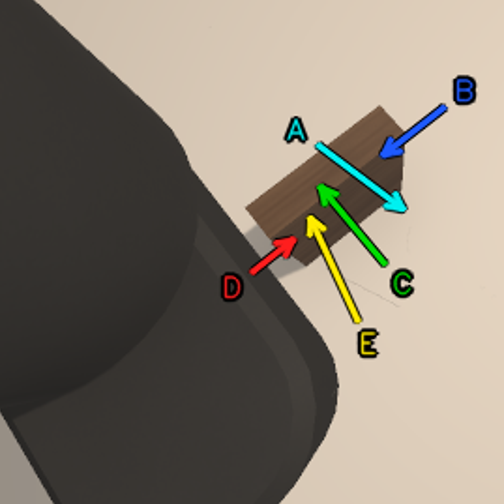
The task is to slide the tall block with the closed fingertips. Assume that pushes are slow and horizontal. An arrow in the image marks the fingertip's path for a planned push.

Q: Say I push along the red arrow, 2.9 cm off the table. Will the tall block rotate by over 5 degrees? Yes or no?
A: No
